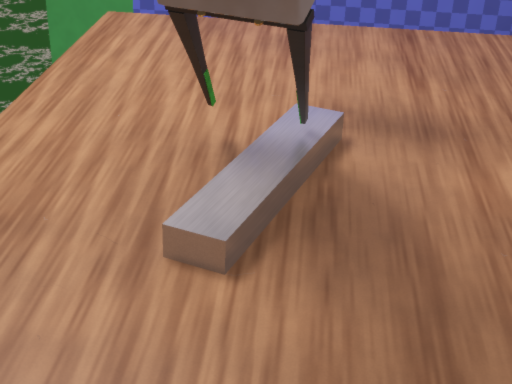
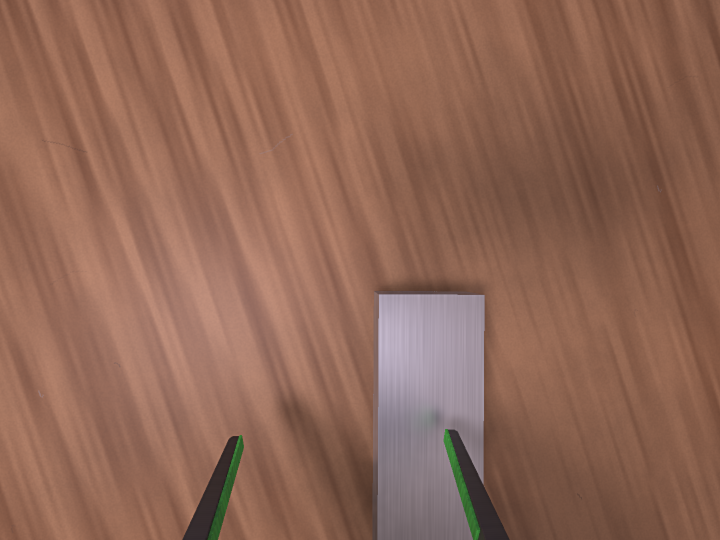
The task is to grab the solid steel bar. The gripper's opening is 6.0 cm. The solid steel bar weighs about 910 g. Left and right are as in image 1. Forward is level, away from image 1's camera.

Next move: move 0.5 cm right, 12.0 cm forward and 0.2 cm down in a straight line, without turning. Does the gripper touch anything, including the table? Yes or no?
No
